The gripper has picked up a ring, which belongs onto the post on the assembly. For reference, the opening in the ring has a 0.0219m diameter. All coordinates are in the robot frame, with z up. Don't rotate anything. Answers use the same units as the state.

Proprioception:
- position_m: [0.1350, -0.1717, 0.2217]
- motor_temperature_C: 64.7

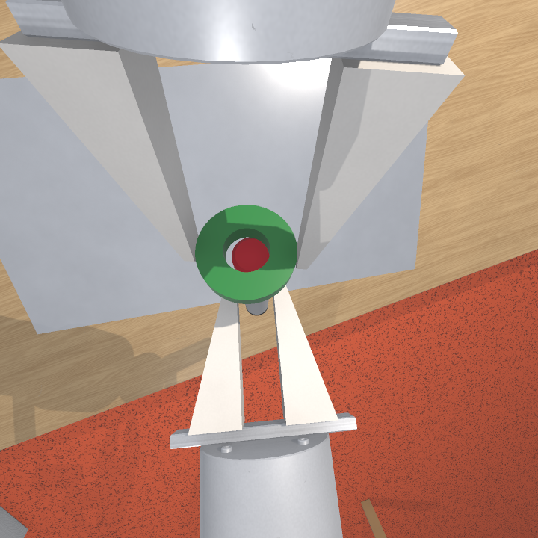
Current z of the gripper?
0.2217
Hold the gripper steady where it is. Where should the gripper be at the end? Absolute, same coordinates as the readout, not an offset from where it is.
[0.1350, -0.1717, 0.2217]
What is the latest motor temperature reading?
64.7 C
